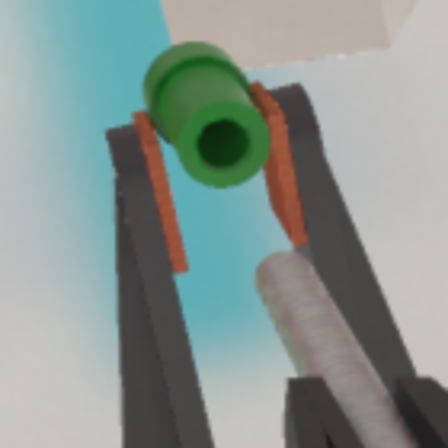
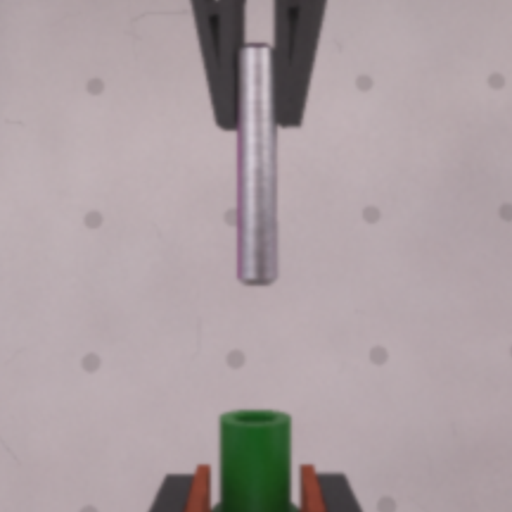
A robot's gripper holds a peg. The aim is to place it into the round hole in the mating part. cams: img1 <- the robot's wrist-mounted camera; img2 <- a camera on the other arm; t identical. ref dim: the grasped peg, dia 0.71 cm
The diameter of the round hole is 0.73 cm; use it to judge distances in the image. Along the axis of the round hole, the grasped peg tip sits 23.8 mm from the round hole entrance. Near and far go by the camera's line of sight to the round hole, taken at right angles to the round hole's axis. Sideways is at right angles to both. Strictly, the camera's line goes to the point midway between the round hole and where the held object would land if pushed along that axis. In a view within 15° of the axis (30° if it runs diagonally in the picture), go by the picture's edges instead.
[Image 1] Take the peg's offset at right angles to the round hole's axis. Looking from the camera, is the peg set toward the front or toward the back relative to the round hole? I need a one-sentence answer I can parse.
It is set toward the back.

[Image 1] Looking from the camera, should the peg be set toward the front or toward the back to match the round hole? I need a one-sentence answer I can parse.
It should be set toward the front.
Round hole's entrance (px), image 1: (223, 145)
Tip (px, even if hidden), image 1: (280, 272)
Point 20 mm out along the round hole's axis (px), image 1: (259, 207)
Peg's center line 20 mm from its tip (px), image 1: (332, 368)
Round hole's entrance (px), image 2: (255, 417)
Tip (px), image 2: (257, 285)
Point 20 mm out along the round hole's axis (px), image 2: (255, 304)
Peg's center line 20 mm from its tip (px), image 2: (257, 167)
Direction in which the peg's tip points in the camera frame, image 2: [0.00, 1.00, -0.03]
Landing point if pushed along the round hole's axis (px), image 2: (257, 426)
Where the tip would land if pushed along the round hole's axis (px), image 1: (236, 190)
